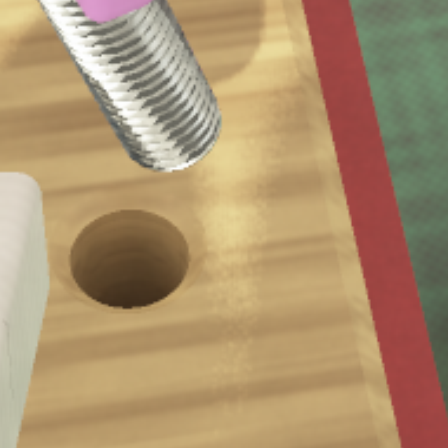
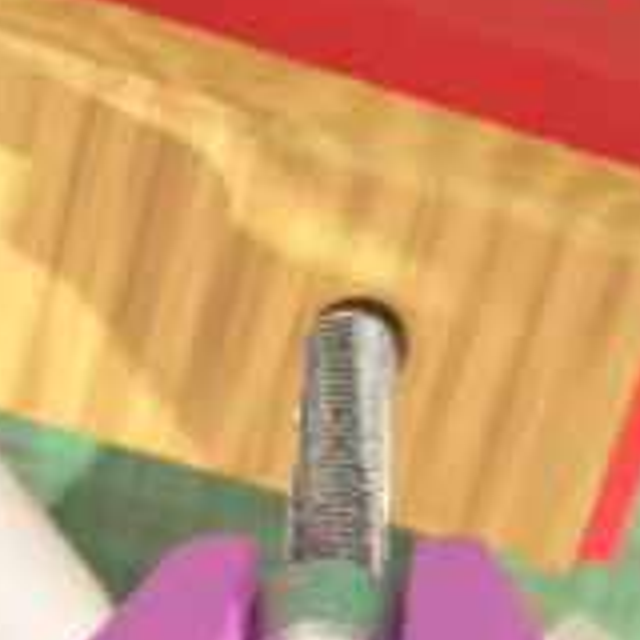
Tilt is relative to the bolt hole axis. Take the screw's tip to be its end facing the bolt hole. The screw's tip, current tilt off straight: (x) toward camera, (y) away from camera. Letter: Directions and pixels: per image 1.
y

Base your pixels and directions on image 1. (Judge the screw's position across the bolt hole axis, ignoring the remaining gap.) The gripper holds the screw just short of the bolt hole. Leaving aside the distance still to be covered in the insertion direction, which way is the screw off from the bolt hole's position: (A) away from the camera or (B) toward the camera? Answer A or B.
A

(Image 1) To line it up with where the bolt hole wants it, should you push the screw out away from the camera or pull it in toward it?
Pull in

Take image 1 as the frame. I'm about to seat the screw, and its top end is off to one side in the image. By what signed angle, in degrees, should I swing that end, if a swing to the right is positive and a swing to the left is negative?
13.3°

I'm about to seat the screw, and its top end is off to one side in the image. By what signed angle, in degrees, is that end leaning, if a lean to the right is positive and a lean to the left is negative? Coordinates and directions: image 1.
-13.3°

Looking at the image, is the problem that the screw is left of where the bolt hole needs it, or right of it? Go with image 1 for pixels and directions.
It's right of it.
